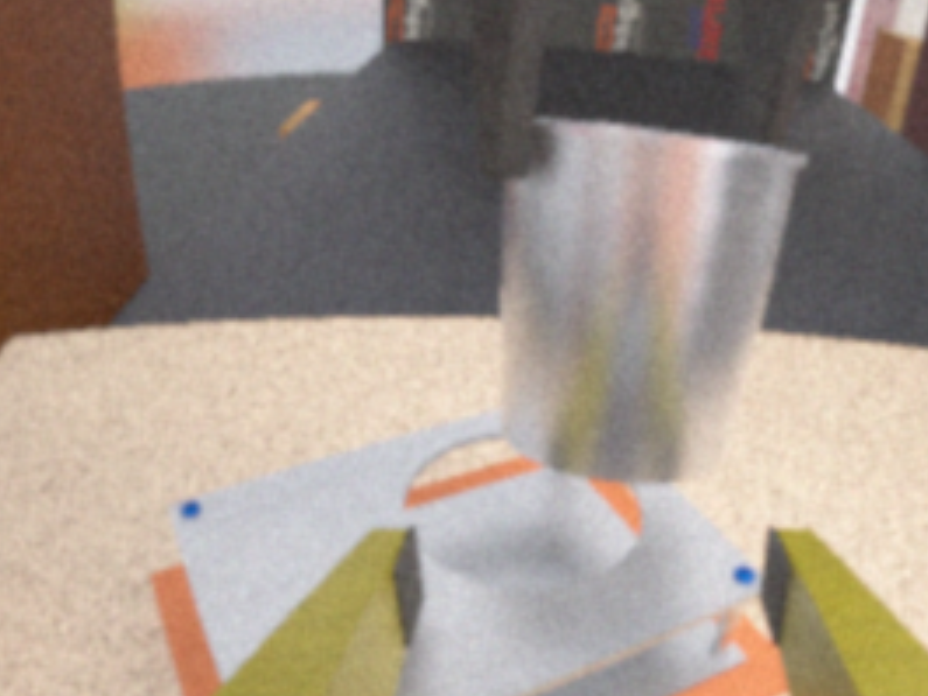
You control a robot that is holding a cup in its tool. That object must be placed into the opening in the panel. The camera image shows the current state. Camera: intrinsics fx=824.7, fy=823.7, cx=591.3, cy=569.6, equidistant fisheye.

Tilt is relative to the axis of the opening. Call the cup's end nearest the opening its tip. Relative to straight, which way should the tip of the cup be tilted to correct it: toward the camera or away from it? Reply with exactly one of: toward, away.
away
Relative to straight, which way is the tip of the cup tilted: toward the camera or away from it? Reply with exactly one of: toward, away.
toward
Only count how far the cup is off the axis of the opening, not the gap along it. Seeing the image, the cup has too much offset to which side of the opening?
The right
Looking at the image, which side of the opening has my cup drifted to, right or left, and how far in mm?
Right, 19.8 mm
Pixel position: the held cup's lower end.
x=614, y=434
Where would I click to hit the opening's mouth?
x=523, y=502
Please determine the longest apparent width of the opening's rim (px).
240 px
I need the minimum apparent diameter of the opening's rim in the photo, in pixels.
156 px
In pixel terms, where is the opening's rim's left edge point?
x=405, y=490
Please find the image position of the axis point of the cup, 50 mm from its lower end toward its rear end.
x=642, y=218
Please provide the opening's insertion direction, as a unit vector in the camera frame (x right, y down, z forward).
[-0.10, 0.70, 0.70]
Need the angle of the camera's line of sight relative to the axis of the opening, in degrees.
50°
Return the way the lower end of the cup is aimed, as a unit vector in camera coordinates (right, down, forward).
[-0.11, 0.85, 0.52]
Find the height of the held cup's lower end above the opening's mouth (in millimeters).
22.9 mm
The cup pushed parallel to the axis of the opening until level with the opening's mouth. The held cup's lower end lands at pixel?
x=603, y=509
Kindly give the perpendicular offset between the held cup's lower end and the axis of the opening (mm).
19.8 mm
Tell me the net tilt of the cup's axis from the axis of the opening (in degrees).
13°
